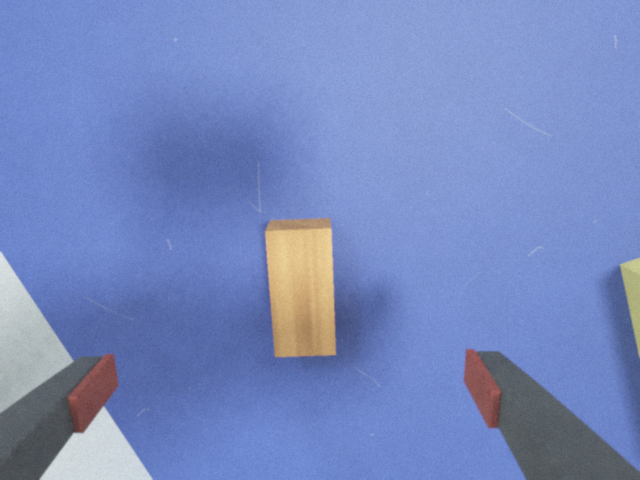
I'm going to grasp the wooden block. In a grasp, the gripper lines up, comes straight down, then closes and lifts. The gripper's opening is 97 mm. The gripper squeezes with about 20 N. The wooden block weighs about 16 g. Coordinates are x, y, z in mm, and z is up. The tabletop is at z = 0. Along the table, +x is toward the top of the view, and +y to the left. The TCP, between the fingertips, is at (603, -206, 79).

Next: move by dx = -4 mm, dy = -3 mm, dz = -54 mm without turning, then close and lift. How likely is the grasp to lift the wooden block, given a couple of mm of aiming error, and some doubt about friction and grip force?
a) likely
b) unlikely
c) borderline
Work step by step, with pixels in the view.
Open fingertips: (182, 304) and (429, 300)
Their height above the table: 25 mm
Way in: clear.
Between the pads: nothing. They close 7 mm short of it.
Answer: b

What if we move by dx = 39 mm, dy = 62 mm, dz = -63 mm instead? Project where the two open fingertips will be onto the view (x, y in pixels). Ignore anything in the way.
(14, 192) and (264, 188)

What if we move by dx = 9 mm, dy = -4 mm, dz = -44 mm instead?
(174, 282) and (440, 278)

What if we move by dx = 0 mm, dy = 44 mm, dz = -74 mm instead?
(88, 277) and (312, 273)

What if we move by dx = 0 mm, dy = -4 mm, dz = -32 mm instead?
(167, 319) and (448, 315)
